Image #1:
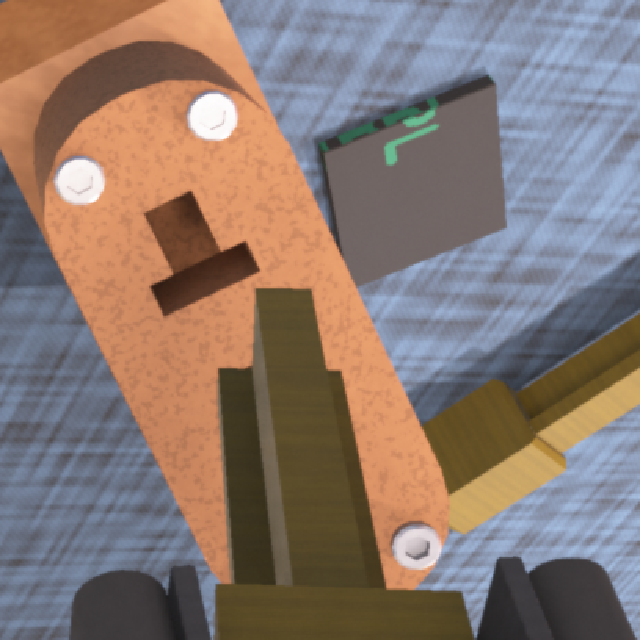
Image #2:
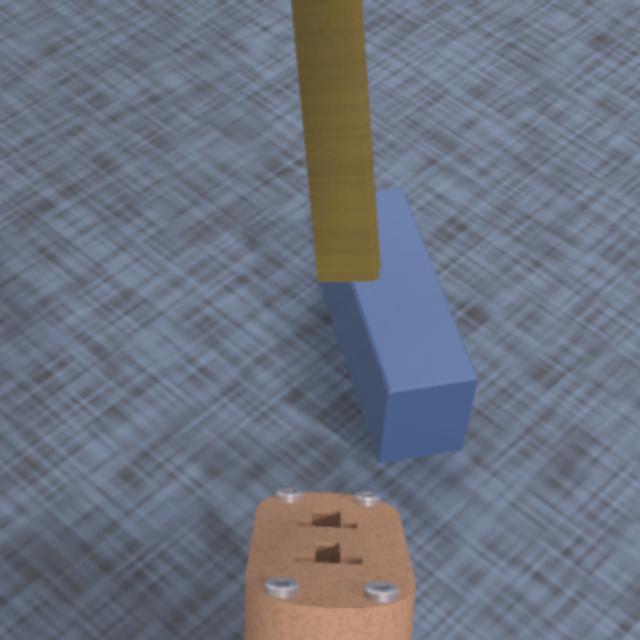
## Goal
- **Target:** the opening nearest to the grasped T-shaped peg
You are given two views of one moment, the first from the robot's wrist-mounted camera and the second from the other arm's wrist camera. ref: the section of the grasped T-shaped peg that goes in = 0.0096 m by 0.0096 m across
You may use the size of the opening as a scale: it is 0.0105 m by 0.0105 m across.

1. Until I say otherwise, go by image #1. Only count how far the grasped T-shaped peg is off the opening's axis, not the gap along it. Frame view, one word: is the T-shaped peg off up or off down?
up
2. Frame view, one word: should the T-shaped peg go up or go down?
down
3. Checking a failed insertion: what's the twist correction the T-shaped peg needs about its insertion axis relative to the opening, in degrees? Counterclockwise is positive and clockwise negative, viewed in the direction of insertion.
25.6°
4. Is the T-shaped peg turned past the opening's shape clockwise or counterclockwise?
clockwise
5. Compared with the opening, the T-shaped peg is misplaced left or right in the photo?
Right
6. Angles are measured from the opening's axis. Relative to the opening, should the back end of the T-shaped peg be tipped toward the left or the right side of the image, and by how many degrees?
Toward the right side, 4.6 degrees
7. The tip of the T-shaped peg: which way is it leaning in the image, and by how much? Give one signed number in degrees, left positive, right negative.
-4.6°
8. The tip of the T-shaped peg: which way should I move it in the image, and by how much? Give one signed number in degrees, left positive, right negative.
4.6°
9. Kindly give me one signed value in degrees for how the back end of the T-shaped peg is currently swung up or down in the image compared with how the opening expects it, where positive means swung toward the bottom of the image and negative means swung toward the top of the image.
+9.0°
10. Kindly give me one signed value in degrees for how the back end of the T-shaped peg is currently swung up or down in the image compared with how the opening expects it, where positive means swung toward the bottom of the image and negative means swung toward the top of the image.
+9.0°
